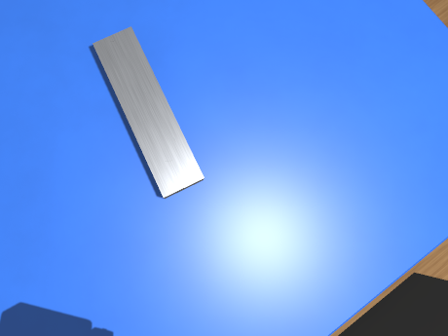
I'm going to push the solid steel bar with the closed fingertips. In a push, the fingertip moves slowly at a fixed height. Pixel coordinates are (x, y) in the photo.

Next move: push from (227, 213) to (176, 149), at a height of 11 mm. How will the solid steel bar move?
It slides along with almost no turn.
